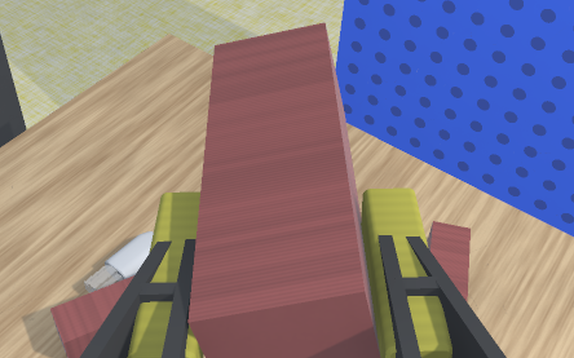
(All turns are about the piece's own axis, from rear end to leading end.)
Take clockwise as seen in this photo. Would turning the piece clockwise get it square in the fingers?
Yes

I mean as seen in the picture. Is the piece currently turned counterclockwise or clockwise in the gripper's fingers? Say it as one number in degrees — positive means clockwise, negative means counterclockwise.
-12

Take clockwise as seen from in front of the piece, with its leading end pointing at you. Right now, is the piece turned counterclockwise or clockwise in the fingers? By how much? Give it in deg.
Clockwise, 12 degrees

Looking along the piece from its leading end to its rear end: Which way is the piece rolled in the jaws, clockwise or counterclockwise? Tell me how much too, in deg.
Clockwise, 12 degrees
